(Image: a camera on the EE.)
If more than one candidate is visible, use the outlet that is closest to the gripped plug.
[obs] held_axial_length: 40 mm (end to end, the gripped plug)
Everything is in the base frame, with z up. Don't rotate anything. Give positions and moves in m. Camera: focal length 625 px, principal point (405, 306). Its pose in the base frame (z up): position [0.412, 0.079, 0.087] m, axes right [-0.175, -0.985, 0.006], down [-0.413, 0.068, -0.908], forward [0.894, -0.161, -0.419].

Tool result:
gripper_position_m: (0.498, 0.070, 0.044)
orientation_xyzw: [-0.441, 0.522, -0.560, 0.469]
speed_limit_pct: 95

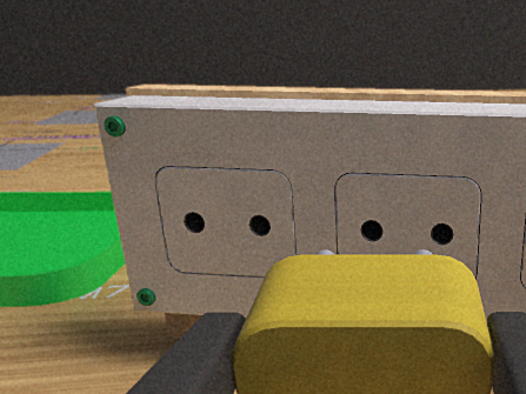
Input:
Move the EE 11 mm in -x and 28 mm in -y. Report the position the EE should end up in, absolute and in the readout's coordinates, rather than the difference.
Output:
(0.487, 0.042, 0.044)
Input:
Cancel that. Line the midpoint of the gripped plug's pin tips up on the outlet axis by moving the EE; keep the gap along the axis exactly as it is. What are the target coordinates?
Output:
(0.498, 0.070, 0.035)
